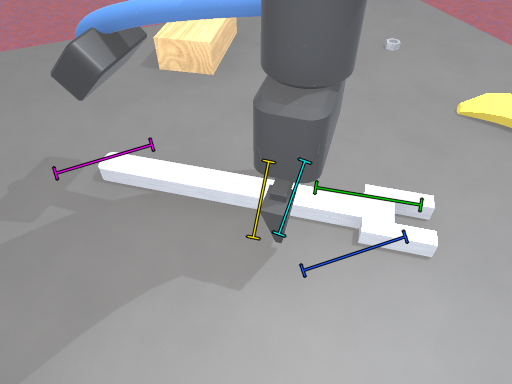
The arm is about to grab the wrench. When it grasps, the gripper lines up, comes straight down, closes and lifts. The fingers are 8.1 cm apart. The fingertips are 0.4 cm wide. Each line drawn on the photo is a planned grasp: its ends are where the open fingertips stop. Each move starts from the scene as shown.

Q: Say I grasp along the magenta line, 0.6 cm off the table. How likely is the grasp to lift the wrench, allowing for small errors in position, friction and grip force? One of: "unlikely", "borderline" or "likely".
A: unlikely

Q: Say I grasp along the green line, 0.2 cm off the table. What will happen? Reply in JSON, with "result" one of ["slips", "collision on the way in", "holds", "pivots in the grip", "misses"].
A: {"result": "collision on the way in"}

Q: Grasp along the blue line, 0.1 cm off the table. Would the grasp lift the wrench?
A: No.
